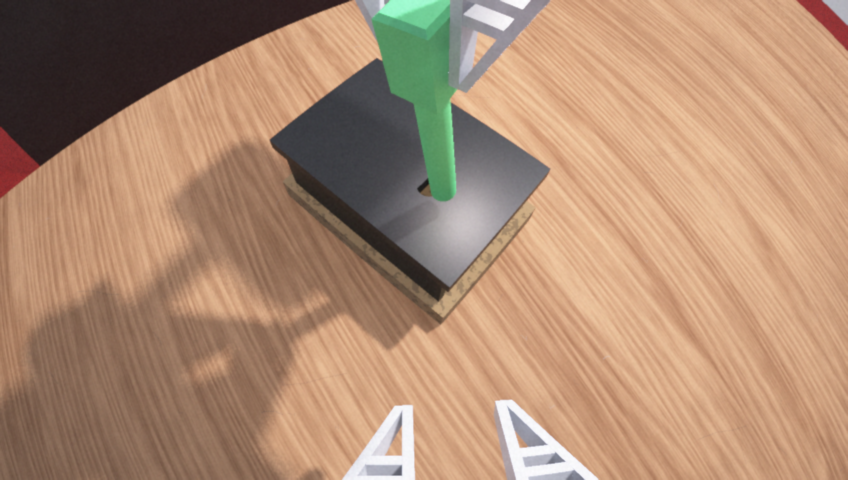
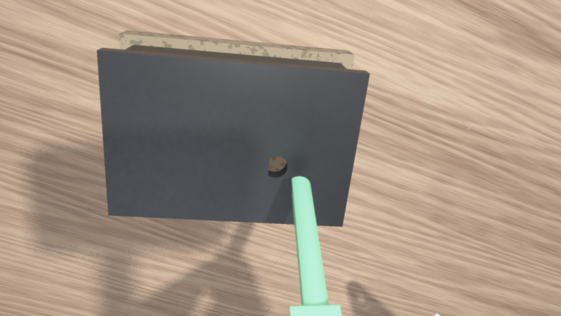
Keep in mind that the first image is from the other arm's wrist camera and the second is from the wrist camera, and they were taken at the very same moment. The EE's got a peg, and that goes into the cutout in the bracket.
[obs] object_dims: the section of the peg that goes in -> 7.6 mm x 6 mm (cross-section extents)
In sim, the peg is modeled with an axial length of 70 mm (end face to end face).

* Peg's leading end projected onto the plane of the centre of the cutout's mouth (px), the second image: (295, 174)
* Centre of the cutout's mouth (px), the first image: (428, 186)
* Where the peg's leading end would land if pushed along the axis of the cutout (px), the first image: (441, 203)
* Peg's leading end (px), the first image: (443, 189)
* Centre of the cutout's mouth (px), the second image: (275, 167)
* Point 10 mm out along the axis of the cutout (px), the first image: (430, 168)
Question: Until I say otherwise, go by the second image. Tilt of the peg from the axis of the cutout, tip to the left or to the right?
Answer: Right
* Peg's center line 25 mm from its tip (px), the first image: (437, 147)
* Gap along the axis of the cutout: 8.4 mm
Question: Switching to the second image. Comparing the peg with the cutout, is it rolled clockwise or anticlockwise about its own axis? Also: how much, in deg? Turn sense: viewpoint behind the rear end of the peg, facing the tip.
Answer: 6° anticlockwise
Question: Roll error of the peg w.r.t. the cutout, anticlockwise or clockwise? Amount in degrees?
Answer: 6° anticlockwise
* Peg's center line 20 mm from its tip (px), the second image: (303, 229)
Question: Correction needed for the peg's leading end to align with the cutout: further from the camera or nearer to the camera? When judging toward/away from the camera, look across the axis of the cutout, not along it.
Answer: Nearer
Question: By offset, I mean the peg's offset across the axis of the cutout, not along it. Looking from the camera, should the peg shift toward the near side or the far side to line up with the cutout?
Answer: Near side
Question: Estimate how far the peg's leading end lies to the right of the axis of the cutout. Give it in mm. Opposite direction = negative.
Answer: 6.2
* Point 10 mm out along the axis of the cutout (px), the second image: (277, 180)
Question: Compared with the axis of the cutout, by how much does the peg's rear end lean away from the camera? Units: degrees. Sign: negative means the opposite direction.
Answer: 9
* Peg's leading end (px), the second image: (298, 186)
